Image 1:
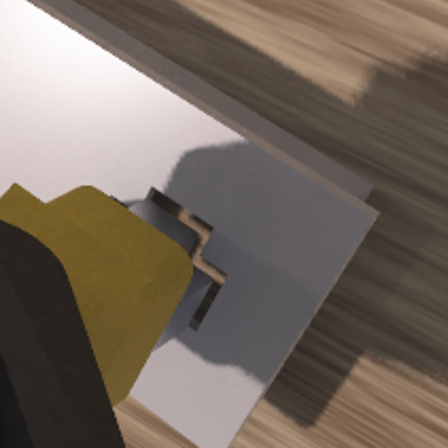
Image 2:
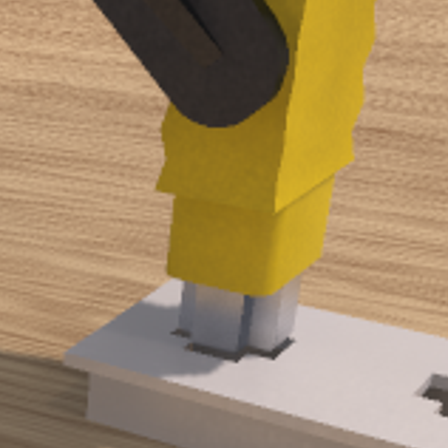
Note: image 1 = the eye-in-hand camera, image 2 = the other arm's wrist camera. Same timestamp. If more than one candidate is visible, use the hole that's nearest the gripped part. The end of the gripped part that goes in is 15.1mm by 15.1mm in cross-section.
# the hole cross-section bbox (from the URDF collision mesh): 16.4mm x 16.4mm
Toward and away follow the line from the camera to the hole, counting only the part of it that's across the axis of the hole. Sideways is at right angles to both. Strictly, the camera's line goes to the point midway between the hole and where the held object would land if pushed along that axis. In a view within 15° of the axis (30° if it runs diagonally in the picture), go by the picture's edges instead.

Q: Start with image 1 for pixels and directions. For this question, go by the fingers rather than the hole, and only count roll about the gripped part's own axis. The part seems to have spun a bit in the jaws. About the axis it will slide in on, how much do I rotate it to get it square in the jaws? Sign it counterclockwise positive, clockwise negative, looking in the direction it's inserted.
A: 3°
